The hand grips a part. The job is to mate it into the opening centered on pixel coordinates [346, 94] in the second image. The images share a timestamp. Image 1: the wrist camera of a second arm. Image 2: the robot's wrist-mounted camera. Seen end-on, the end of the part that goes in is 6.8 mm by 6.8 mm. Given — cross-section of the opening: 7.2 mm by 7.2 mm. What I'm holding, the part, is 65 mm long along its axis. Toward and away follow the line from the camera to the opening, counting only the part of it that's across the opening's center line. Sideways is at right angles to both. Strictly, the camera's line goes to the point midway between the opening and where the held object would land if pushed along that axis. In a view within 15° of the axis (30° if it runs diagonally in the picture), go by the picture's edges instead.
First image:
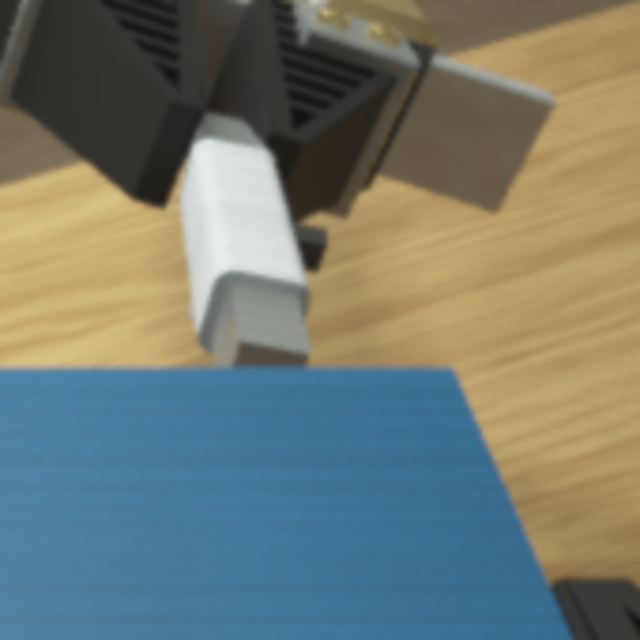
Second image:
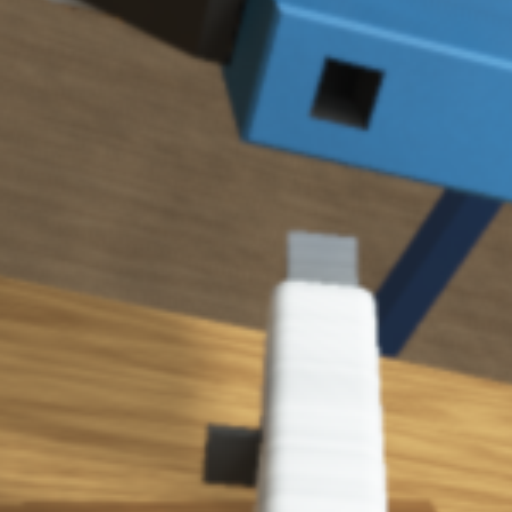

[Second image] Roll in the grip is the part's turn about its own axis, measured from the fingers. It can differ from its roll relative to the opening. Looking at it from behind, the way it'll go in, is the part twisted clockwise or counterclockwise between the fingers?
clockwise
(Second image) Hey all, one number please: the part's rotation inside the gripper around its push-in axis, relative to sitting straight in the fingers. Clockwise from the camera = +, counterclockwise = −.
7°
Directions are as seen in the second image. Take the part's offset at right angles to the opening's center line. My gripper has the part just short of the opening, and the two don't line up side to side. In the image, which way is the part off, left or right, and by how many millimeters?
Left, 9.8 mm
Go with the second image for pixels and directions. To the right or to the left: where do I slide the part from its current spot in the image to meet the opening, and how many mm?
To the right, 9.8 mm
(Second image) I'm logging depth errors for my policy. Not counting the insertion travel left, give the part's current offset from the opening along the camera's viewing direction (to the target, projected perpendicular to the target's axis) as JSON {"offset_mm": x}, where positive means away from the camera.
{"offset_mm": 7.3}
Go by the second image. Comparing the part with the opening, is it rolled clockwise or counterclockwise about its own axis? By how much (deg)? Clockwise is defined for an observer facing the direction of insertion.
Counterclockwise, 9°
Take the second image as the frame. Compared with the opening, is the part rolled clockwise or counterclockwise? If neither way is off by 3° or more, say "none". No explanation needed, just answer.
Counterclockwise
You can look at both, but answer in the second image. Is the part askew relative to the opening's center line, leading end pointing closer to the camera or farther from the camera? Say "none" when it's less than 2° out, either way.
Closer
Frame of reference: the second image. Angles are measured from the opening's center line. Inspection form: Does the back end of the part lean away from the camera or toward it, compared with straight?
The back end leans 4° away from the camera.
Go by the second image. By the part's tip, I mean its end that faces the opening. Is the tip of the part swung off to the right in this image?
Yes.
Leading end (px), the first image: [265, 377]
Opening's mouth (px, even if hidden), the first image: [294, 441]
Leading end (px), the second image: [318, 261]
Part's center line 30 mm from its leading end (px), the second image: [318, 448]
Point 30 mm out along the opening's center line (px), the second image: [396, 188]
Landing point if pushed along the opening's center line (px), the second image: [292, 184]
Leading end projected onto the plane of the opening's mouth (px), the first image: [313, 550]
